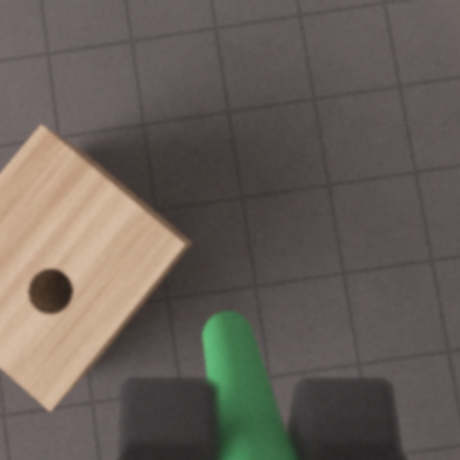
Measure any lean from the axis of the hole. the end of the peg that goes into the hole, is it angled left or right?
left
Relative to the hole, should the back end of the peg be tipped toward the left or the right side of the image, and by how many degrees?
Toward the left side, 3 degrees
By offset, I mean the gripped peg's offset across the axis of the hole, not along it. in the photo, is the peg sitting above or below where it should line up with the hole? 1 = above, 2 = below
2
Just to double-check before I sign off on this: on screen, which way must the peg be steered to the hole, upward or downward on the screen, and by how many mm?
Upward, 4.7 mm
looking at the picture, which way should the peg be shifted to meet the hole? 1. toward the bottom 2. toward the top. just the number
2
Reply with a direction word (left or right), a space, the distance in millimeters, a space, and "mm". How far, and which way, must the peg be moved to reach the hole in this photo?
left 26.1 mm
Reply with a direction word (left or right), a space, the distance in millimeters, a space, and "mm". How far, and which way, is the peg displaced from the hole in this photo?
right 26.1 mm
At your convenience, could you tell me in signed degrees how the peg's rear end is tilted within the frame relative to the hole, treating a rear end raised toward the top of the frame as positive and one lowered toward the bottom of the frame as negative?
-7°
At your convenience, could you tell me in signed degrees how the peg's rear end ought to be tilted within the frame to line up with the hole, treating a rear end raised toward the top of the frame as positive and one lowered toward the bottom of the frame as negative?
+7°
